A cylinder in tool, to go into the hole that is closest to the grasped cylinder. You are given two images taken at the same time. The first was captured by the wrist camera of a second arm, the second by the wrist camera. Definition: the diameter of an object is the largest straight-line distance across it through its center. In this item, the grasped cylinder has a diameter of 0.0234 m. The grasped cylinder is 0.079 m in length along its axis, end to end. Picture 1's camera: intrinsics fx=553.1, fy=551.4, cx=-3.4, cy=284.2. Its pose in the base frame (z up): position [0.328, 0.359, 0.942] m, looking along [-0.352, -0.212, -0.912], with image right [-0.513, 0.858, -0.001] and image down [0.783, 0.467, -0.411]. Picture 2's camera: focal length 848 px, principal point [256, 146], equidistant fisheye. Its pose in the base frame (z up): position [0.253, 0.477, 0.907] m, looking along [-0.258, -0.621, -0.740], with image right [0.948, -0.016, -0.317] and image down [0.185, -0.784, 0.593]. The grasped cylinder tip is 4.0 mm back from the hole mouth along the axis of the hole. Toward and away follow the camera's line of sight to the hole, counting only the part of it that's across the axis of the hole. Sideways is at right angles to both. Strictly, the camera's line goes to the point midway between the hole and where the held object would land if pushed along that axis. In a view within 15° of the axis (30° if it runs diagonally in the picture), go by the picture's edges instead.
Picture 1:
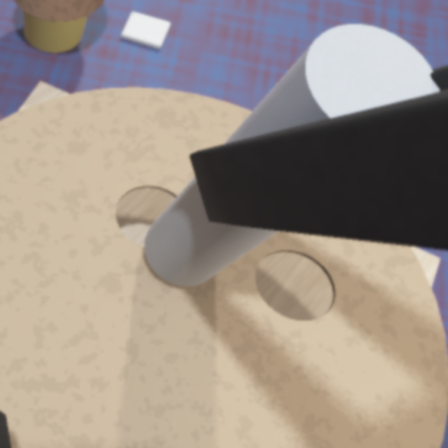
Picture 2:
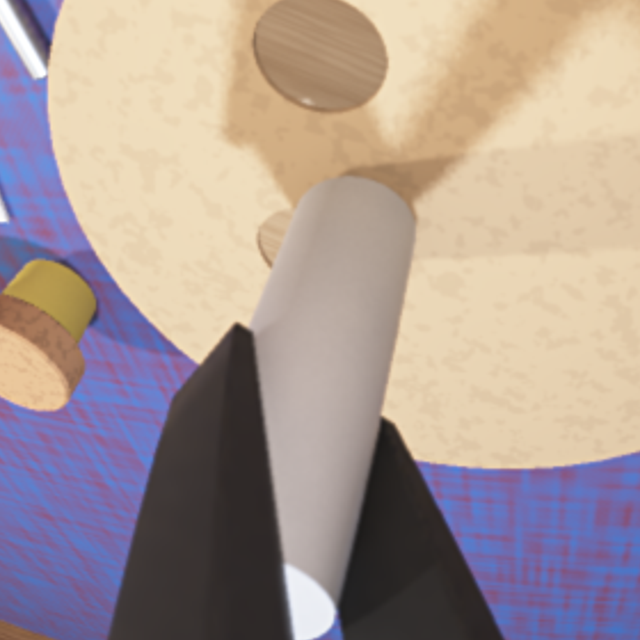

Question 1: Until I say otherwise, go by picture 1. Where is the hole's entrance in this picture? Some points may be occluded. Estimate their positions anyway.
[152, 216]

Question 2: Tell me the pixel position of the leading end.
[182, 249]

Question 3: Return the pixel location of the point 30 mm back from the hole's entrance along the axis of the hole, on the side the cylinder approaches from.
[180, 158]

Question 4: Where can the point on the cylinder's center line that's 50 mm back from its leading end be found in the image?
[275, 167]

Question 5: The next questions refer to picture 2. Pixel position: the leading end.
[354, 229]

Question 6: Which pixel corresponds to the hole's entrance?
[312, 252]

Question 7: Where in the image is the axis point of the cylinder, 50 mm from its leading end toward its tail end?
[294, 428]

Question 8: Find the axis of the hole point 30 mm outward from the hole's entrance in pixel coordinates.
[266, 365]

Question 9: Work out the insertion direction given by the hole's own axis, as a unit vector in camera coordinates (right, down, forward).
[0.32, -0.59, 0.74]

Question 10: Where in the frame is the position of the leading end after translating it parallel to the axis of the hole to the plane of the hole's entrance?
[359, 215]

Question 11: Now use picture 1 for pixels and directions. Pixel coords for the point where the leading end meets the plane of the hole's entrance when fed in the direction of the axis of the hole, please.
[178, 255]

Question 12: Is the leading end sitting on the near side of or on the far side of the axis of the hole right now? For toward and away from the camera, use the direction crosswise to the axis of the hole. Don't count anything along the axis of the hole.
Near side

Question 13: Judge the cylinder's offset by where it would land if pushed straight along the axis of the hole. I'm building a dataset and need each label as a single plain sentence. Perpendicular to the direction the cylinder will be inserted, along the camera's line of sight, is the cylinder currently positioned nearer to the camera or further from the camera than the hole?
It is positioned nearer to the camera.

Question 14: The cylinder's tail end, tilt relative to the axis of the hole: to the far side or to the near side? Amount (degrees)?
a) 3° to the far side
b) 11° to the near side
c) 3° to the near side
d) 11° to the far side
c

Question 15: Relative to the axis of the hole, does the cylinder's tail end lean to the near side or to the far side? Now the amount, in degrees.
Near side, 3°

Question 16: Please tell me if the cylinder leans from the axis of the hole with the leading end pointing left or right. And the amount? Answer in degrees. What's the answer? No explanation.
Left, 8°

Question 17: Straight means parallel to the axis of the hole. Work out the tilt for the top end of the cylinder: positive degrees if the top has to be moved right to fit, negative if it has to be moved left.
-8°
